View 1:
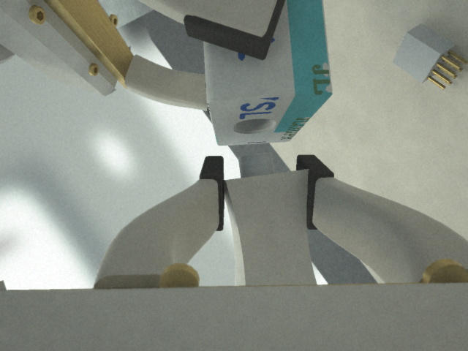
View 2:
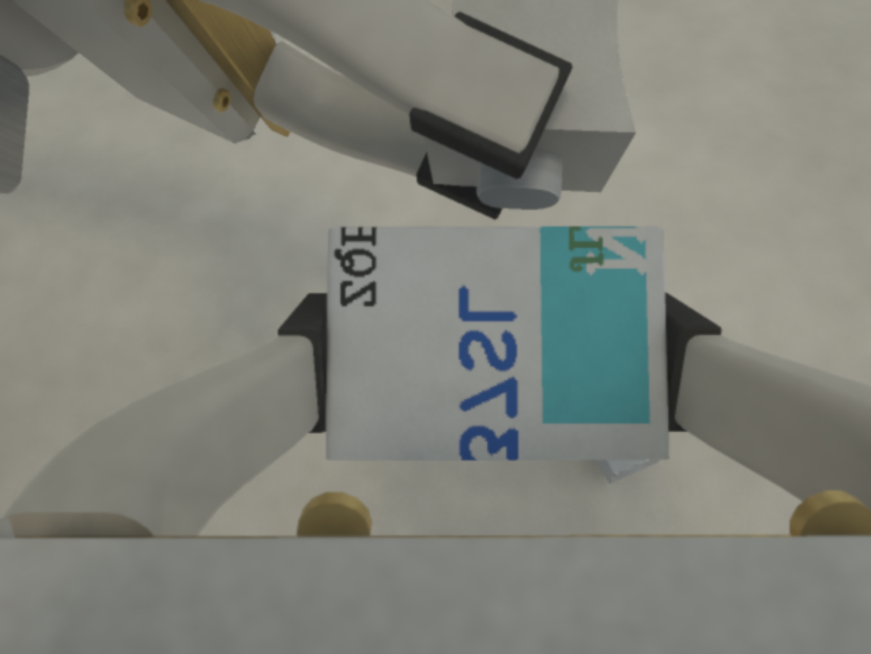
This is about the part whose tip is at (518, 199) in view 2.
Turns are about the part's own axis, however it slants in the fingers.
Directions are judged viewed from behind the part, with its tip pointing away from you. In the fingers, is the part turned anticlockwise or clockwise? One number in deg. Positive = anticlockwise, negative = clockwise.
-6
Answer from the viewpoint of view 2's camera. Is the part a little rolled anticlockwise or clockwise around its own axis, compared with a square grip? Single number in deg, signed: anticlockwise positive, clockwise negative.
6
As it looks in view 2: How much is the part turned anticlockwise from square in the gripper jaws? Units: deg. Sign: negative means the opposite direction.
6
